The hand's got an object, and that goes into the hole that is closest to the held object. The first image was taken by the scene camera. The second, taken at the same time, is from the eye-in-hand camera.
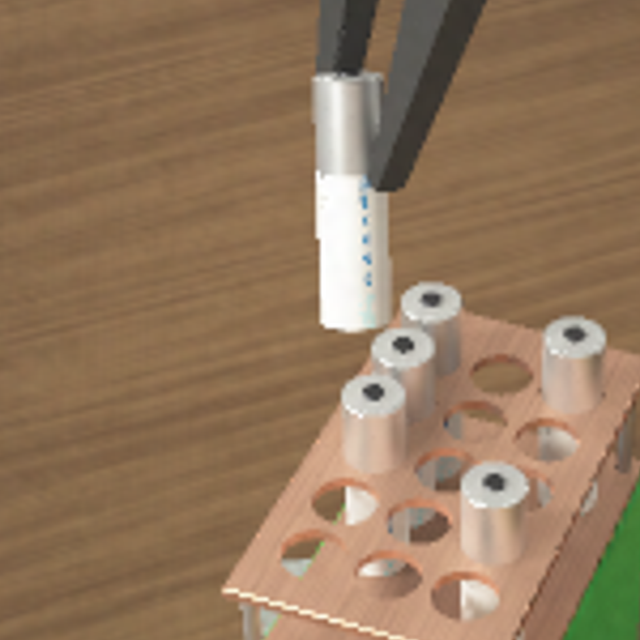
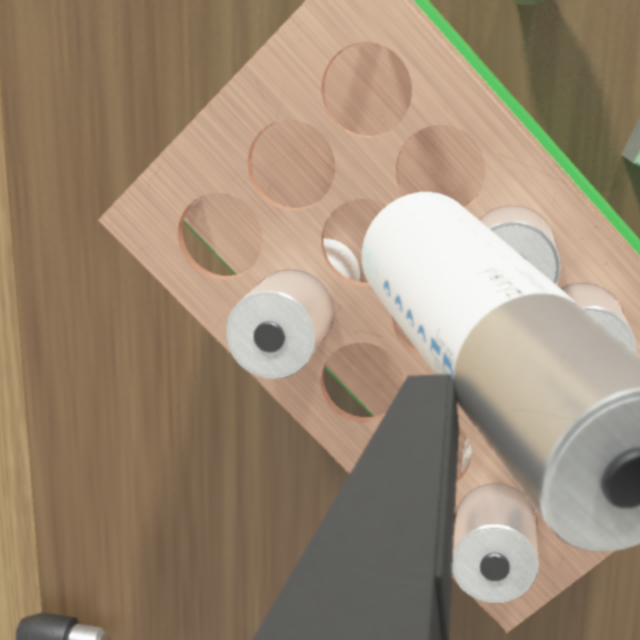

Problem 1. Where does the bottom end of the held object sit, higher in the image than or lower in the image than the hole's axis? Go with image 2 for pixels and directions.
lower

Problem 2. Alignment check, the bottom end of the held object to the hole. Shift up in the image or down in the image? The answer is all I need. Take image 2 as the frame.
up

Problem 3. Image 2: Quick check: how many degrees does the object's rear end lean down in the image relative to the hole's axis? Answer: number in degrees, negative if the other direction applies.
10

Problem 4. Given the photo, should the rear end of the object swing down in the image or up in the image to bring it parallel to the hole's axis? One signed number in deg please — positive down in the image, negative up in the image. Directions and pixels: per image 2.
-10

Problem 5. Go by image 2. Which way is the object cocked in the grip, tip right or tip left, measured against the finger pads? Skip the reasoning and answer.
left

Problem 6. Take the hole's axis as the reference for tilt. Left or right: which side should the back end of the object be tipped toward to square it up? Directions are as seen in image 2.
Left

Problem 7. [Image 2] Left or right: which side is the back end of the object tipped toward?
Right

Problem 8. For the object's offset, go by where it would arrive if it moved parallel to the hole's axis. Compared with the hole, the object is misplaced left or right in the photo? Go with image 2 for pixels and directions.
Right

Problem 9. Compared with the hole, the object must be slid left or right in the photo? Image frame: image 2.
Left

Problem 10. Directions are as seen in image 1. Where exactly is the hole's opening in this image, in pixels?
[345, 501]

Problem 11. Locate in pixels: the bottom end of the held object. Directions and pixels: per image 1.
[356, 322]

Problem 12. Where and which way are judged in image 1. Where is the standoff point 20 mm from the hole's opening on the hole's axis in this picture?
[342, 449]

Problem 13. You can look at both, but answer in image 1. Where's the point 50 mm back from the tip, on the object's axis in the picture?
[350, 134]

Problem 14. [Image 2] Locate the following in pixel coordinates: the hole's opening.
[440, 171]

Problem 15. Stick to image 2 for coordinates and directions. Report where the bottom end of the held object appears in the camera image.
[419, 250]

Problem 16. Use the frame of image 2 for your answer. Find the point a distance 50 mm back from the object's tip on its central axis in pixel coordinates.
[562, 402]

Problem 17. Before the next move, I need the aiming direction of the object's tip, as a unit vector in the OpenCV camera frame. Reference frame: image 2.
[-0.30, -0.43, 0.85]

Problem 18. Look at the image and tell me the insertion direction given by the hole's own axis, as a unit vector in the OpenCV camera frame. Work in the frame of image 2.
[0.09, -0.29, 0.95]

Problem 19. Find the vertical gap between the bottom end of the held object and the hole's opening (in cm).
6.27 cm

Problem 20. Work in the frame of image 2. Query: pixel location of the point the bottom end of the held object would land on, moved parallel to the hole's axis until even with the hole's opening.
[443, 199]

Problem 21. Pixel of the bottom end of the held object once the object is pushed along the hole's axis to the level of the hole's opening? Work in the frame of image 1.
[363, 493]

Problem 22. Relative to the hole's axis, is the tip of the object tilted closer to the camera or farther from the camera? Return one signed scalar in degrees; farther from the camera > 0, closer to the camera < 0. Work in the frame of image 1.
-25

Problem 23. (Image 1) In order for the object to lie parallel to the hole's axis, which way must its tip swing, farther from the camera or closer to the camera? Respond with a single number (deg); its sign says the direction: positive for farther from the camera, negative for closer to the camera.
25
